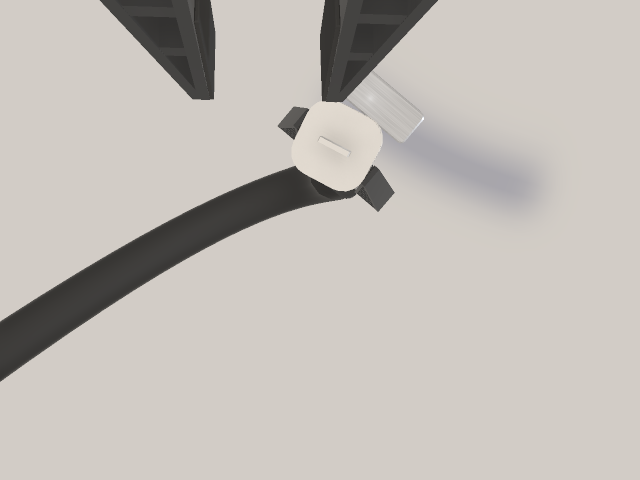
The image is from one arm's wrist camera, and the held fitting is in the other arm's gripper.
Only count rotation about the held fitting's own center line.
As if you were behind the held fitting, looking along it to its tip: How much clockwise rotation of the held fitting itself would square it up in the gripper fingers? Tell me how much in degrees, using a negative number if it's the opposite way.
-12
